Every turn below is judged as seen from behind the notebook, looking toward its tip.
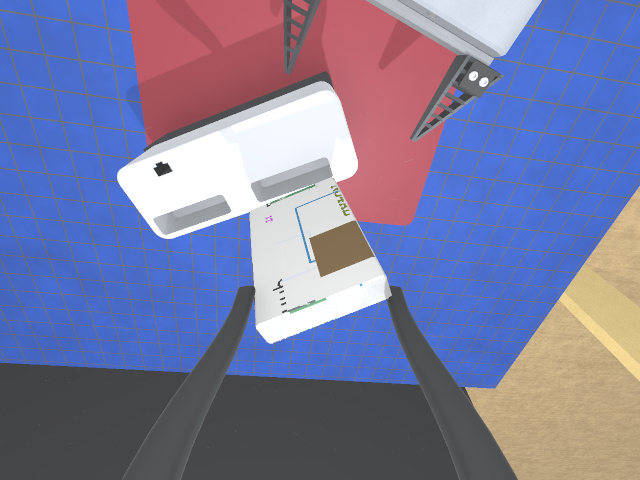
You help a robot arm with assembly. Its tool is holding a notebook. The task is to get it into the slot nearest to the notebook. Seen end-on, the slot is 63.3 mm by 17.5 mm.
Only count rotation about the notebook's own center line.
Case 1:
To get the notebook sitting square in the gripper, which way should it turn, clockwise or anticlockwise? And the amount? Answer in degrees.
Clockwise, 18.9 degrees

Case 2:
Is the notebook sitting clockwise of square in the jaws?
No
